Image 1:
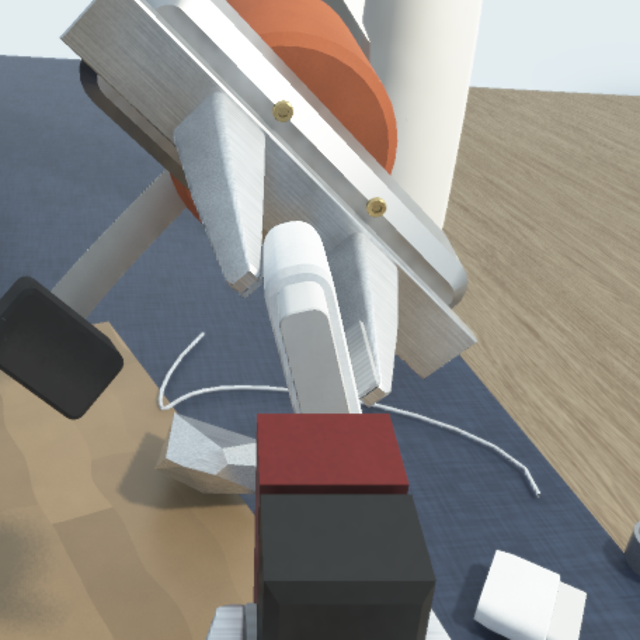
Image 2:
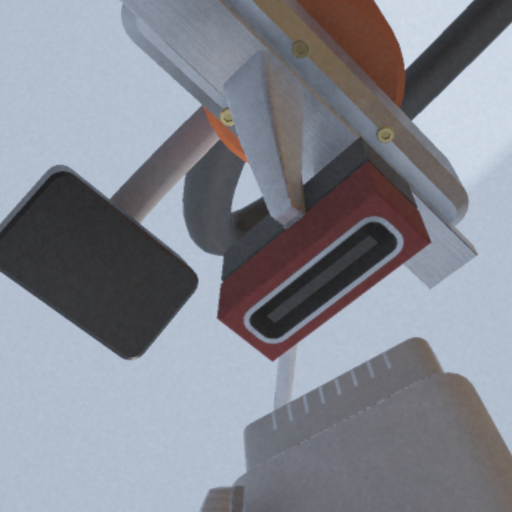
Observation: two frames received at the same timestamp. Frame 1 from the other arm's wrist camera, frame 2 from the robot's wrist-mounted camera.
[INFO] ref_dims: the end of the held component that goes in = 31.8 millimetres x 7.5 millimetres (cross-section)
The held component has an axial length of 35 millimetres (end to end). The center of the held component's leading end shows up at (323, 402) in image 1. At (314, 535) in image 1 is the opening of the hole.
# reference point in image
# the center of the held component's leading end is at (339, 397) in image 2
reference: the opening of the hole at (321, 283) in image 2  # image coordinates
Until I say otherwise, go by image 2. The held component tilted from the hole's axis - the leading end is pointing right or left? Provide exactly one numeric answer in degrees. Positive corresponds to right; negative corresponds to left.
-5.9
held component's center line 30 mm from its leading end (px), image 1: (308, 317)

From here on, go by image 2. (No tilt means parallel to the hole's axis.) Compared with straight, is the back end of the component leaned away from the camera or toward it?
Toward the camera

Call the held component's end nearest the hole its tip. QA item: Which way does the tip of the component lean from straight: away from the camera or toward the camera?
The tip leans 3.4° away from the camera.

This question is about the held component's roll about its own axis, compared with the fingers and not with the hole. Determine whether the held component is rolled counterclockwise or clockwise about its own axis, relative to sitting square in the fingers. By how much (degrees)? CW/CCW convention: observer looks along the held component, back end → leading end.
counterclockwise, 30.5°

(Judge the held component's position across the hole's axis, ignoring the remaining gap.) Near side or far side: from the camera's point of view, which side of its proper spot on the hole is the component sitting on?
Far side

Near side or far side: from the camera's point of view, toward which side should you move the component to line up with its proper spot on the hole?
Near side
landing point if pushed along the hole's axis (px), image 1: (343, 525)

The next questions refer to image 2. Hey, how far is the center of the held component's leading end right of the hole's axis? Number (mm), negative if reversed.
0.8
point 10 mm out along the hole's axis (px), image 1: (307, 477)
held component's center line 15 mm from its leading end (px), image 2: (360, 475)
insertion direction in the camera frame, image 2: [0.00, -0.45, 0.89]
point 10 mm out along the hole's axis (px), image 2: (325, 318)

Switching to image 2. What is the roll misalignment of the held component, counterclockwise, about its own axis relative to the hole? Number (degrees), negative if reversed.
-14.0

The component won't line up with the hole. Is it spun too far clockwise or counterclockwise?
It's spun 14.0° too far clockwise.
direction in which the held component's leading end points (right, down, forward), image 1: [-0.01, 0.36, -0.93]
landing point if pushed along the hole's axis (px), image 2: (327, 300)

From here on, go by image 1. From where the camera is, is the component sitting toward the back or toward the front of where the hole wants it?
front

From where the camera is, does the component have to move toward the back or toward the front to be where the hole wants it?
back
